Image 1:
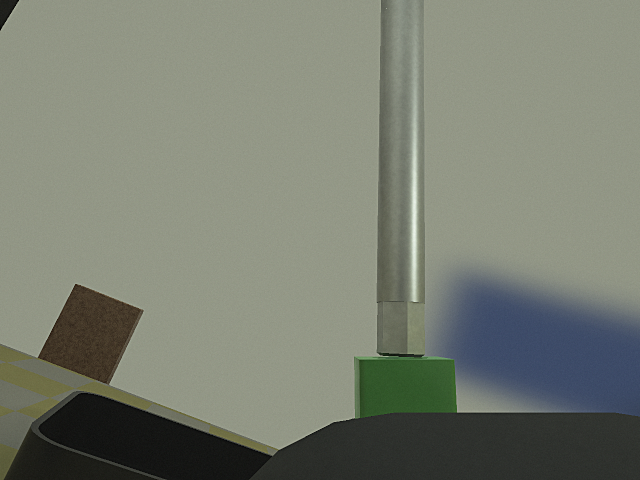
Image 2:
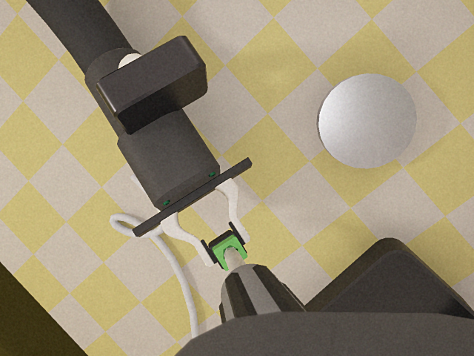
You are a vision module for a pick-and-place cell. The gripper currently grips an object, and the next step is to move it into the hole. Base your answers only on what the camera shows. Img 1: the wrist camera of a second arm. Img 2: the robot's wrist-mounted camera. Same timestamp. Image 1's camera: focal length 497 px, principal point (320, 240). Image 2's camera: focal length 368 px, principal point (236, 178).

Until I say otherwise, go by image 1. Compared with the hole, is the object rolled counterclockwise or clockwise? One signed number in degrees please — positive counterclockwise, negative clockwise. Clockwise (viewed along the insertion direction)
-23
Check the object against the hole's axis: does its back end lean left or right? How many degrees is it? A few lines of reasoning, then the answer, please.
Leading end at (400, 356)
50 mm back along its center line: (401, 110)
If it were straight, that would be at (392, 109)
The difference has a component of 8.7 px right
At about 4.87 px/mm, that's 8.7 / 4.87 = 1.8 mm
Its back end leans asin(1.8 / 50) = 2° that way, so its leading end points left
Answer: 2° right
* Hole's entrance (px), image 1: (400, 357)
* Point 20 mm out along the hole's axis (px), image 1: (397, 253)
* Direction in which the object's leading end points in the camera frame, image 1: [-0.04, 0.98, -0.20]
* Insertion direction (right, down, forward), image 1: [0.00, 0.98, -0.19]
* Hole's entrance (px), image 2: (230, 253)
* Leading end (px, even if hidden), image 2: (230, 253)
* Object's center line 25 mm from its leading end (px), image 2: (235, 262)
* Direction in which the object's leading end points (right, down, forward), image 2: [-0.11, 0.02, 0.99]
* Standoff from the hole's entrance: 0.3 mm
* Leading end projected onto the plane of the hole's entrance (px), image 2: (230, 253)
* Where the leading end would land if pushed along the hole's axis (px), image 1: (400, 357)
